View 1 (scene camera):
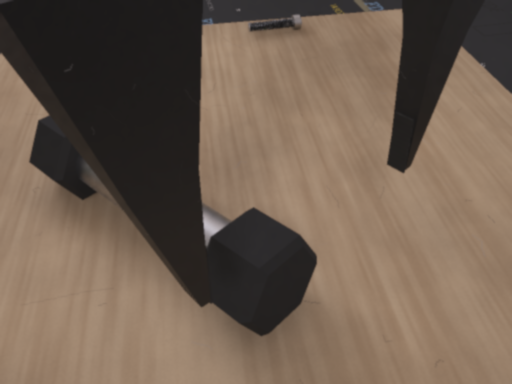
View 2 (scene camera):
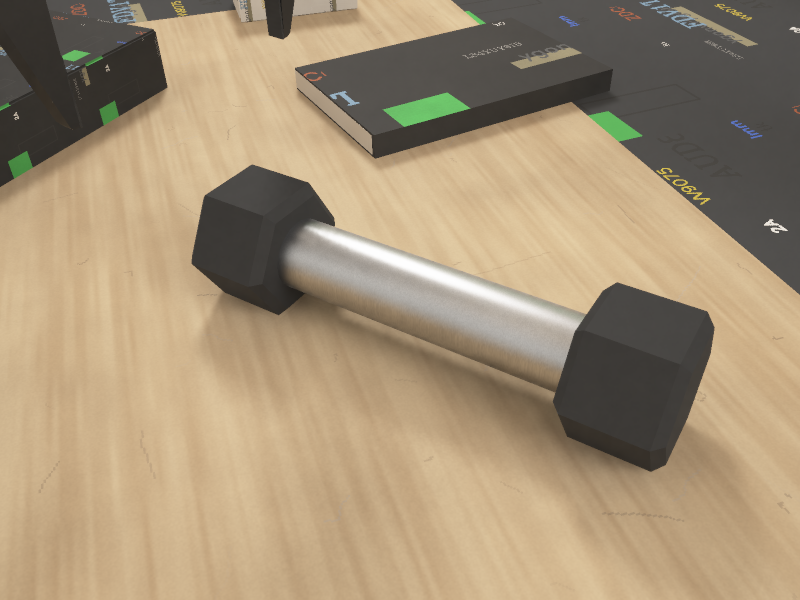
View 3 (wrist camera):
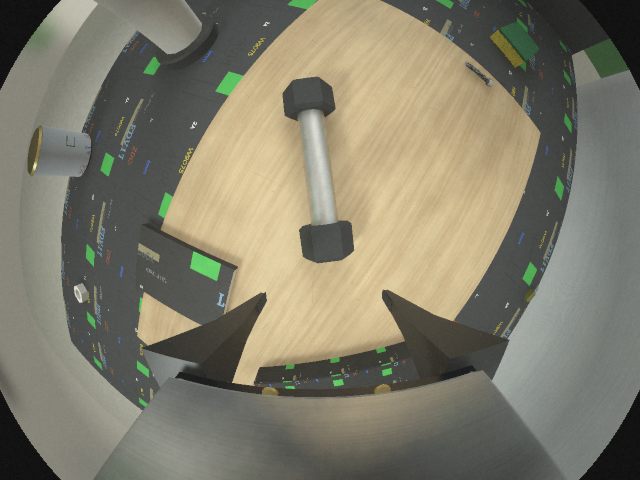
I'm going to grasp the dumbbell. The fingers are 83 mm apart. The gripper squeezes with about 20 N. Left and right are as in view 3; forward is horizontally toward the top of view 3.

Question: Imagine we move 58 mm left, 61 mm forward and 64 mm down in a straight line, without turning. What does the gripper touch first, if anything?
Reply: The dumbbell
